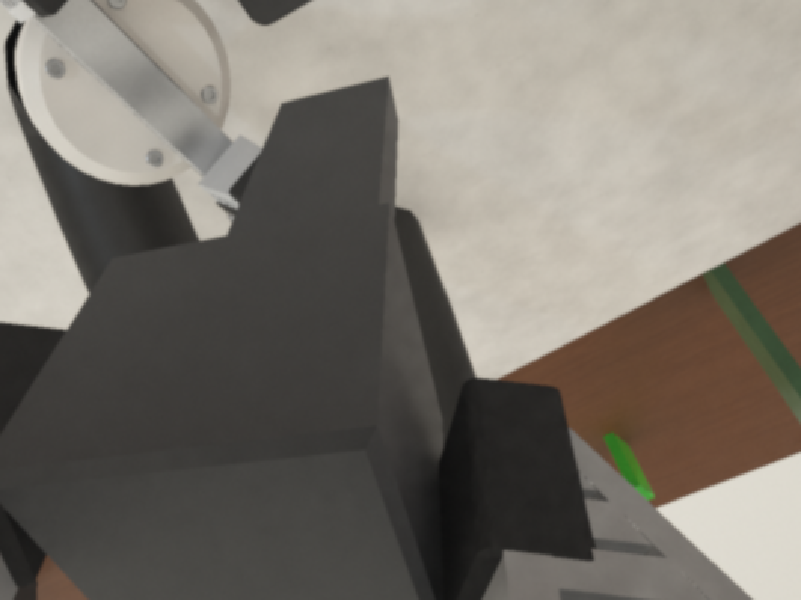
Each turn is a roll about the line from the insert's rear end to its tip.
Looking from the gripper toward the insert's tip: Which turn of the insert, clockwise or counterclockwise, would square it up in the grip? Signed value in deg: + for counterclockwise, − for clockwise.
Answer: -20
